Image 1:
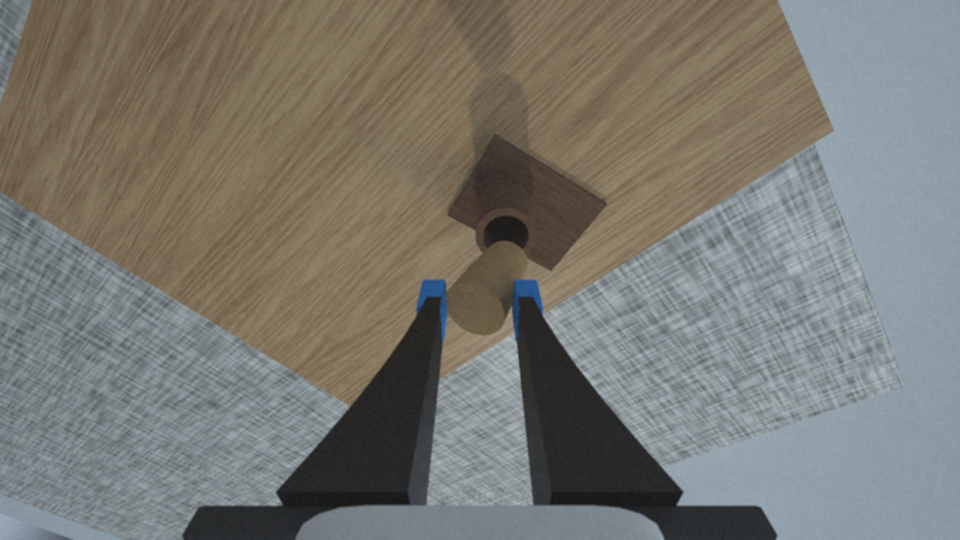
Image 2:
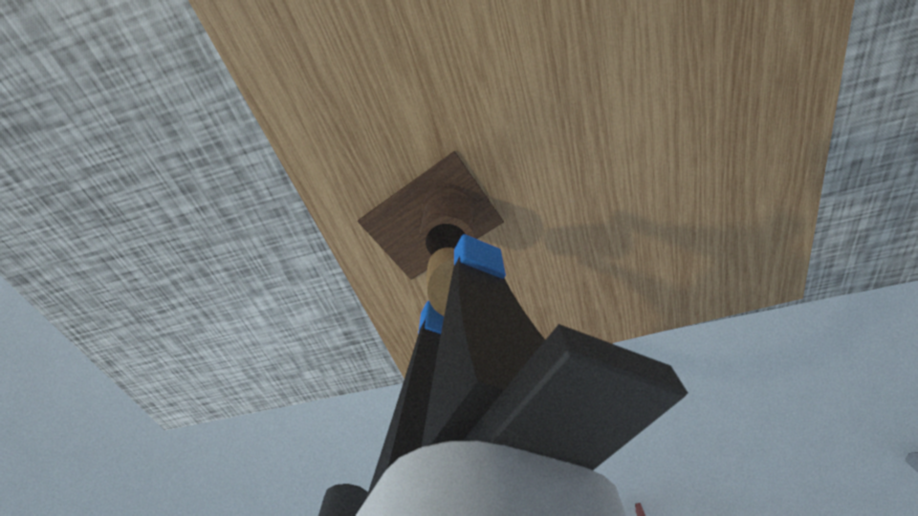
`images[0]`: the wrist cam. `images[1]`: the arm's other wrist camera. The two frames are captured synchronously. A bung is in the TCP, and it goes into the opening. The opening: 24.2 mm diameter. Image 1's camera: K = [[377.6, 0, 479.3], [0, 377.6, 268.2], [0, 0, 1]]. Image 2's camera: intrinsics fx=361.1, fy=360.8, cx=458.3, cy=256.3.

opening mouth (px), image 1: x=505, y=236
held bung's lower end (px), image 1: x=506, y=260
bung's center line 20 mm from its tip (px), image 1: x=491, y=282
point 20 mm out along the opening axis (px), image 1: x=506, y=256
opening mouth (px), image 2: x=446, y=242
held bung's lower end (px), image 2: x=447, y=267
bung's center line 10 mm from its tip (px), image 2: x=450, y=271
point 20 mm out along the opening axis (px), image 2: x=445, y=260
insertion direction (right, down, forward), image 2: [-0.01, -0.49, 0.87]
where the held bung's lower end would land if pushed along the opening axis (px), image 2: x=448, y=243
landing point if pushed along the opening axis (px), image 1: x=506, y=234
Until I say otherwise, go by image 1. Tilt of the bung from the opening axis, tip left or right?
right
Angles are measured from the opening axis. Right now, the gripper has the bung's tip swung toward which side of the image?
Right
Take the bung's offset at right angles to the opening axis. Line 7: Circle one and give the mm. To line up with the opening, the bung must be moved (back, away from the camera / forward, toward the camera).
Back, away from the camera, 1 mm
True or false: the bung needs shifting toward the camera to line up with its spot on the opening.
False
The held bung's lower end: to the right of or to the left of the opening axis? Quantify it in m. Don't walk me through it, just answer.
0.000 m
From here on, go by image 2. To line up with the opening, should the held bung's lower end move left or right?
left
